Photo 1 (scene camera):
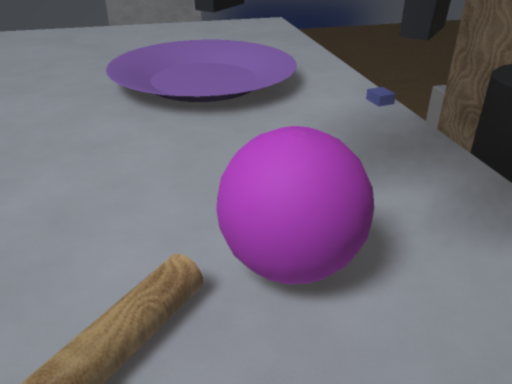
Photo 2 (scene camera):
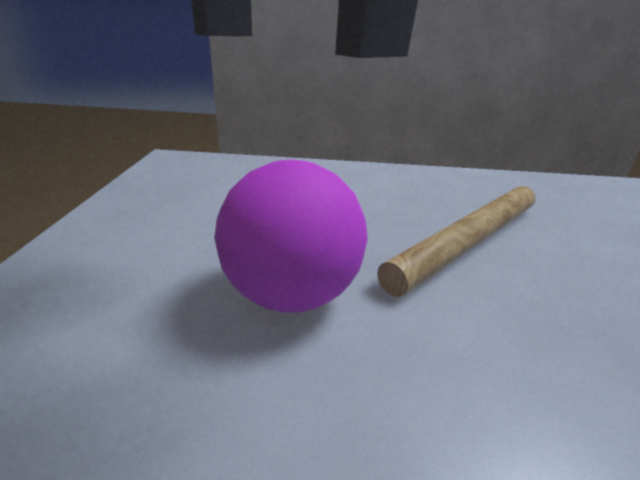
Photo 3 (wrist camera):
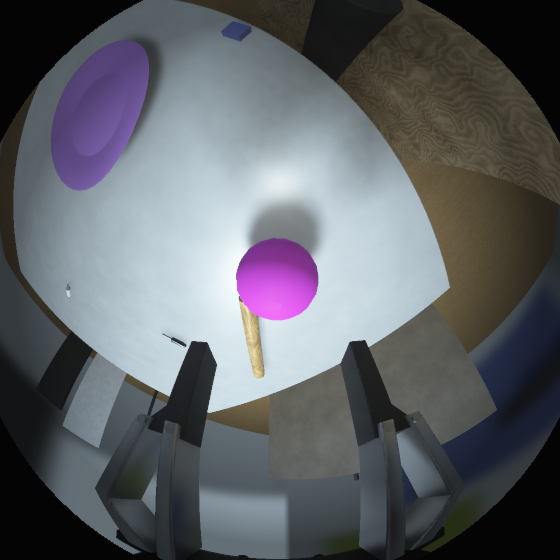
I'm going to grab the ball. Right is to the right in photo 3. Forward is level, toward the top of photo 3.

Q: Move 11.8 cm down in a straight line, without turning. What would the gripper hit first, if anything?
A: The ball
